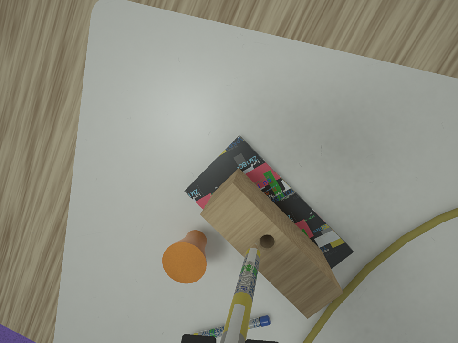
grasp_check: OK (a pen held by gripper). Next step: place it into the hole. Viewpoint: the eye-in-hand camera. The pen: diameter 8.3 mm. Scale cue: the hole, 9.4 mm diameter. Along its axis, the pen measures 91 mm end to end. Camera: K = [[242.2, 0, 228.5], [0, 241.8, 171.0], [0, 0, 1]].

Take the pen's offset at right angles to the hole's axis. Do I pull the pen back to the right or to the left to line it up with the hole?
right

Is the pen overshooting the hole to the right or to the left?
left

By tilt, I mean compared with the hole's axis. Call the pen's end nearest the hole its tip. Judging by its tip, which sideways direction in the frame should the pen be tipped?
Left
